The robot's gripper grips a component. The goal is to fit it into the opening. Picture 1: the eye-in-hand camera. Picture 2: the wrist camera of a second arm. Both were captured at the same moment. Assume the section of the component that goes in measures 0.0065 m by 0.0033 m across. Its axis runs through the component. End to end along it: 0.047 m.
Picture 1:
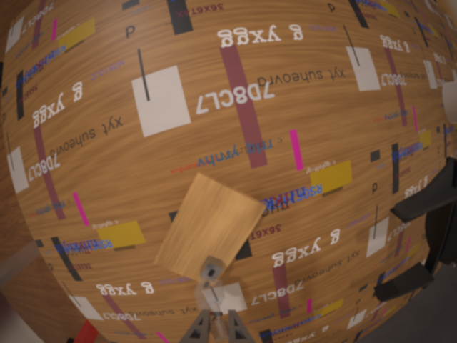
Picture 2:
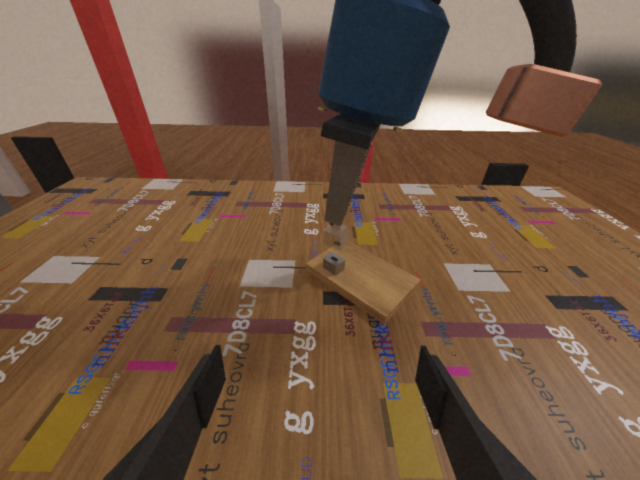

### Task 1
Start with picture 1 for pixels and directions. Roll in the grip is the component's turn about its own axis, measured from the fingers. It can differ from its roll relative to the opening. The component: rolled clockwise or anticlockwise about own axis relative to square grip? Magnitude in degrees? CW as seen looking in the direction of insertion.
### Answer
Can't tell exactly from this view: somewhere between 26° clockwise and 4° anticlockwise. I'd look again from closer, or from another side.

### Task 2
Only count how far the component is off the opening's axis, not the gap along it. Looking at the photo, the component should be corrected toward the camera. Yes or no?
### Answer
No

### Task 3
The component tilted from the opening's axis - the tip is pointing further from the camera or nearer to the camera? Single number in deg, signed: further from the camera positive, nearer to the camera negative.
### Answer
-6

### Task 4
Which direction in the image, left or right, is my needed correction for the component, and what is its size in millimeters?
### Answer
Right, 4 mm

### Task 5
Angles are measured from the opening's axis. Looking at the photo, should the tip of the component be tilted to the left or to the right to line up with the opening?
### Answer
To the right.

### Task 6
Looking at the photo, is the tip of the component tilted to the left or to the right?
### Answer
To the left.

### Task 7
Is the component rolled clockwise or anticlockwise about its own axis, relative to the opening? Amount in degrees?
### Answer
Unclear from this view: probably between 1° anticlockwise and 31° anticlockwise. A closer look or another angle would help.
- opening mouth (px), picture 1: (211, 273)
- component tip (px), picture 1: (204, 277)
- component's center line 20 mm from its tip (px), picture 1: (210, 300)
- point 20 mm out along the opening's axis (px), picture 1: (212, 292)
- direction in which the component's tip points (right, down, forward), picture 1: [-0.26, -0.28, 0.92]
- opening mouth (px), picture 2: (334, 258)
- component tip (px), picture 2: (338, 248)
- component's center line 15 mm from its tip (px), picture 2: (336, 235)
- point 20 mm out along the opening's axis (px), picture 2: (335, 238)
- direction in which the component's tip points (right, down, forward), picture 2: [0.14, 0.71, 0.69]
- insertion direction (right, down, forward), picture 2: [-0.02, 0.81, 0.58]
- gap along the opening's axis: 7 mm
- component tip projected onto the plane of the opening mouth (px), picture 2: (337, 255)
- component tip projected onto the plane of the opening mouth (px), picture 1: (204, 271)
